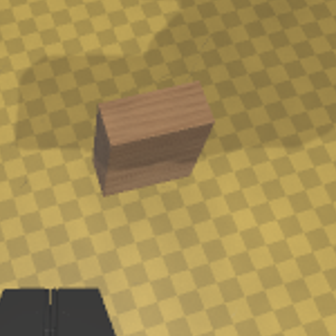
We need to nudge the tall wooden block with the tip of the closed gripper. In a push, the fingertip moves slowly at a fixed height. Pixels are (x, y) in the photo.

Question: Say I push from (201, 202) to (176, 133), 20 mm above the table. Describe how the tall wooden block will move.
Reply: It slides, and turns counterclockwise by about 40° (seen from above).
